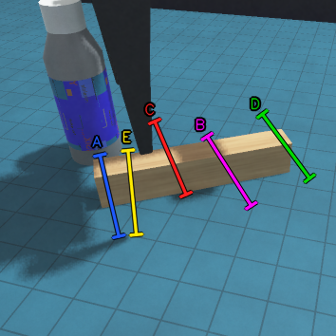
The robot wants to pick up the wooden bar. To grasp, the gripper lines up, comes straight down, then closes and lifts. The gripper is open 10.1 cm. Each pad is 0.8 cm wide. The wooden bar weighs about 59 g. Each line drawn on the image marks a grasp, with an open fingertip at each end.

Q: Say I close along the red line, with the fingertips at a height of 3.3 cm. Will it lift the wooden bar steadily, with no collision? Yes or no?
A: No
